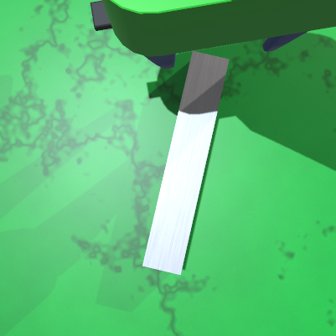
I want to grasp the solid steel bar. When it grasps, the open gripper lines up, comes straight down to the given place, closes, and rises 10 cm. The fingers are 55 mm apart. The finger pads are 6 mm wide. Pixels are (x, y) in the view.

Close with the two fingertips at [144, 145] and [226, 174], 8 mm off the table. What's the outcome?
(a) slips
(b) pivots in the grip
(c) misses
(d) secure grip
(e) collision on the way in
d
